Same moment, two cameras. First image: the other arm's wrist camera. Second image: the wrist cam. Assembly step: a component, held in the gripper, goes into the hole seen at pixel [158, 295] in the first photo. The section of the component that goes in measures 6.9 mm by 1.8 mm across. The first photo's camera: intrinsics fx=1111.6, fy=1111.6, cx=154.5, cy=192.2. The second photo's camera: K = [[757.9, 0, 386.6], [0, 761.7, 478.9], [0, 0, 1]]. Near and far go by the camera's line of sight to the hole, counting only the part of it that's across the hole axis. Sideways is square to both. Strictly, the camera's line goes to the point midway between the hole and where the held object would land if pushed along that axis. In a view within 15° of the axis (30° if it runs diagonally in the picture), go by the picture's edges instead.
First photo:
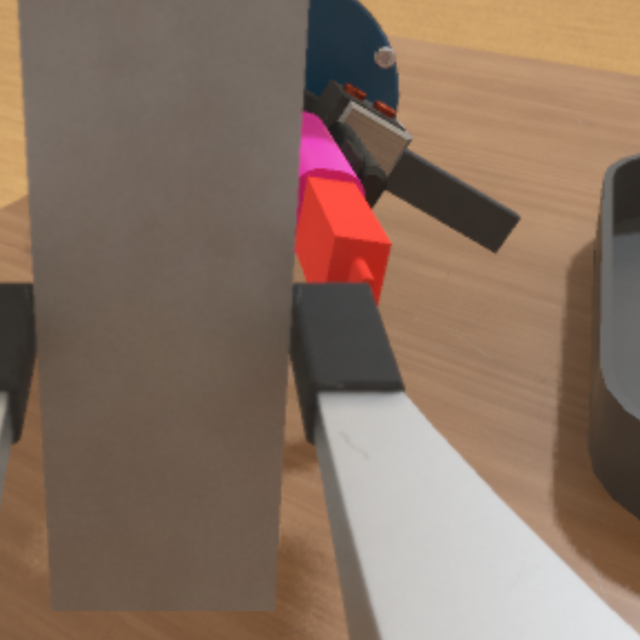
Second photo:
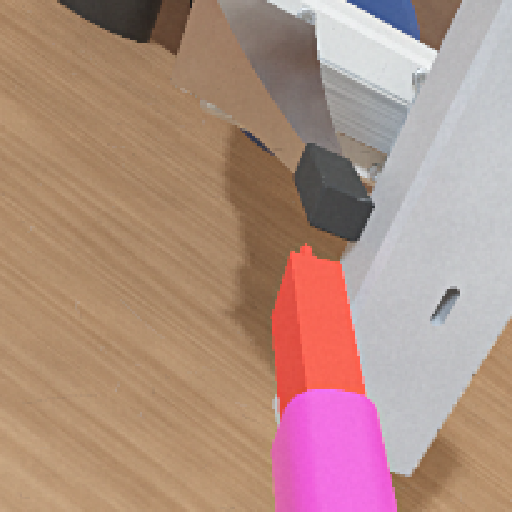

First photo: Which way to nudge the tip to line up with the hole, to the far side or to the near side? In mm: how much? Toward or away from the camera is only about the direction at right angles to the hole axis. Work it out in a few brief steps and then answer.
The first photo: tip at [364, 301], hole at [158, 295]
The second photo: tip at [301, 262], hole at [444, 307]
Let g be the gap along the axis, d the offset away from the first photo's camera, and s the offset to the right in the first photo
s ≈ 26.0 mm
In the first photo it looks -0.6 mm out along the axis: 0.5 g - 0.85 d + 0.16 s = -0.6
In the second photo it looks -17.4 mm out along the axis: 0.56 g + 0.34 d - 0.76 s = -17.4
Solving: g = 0.6 mm, d = 6.0 mm
So: Near side, 6.0 mm
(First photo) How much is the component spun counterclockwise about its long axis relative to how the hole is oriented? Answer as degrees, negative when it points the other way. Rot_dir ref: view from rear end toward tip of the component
9
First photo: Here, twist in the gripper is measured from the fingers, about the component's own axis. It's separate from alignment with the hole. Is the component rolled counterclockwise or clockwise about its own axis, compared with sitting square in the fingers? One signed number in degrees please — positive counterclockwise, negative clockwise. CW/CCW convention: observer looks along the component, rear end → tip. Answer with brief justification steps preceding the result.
Across its tip, its midline runs from [357, 300] to [370, 302]
Square in the fingers, that would run from [358, 298] to [369, 304]
So it's rolled about 22° clockwise
So: -22
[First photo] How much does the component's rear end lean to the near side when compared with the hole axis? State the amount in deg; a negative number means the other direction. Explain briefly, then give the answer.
Tip at [364, 301]
50 mm back along its center line: [314, 193]
If it were straight, that would be at [315, 151]
The difference has a component of 39.7 px to the far side
At about 5.3 px/mm, that's 39.7 / 5.3 = 7.5 mm
Its rear end leans asin(7.5 / 50) = 9° that way, so its tip points to the near side
So: -9
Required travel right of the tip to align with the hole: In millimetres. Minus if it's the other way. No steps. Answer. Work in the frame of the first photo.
-26.0
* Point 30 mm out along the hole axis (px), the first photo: [158, 196]
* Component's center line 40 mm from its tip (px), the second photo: [326, 448]
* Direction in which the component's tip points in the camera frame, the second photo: [-0.15, -0.76, 0.64]
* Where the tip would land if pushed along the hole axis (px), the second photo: [301, 261]
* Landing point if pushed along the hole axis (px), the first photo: [365, 303]
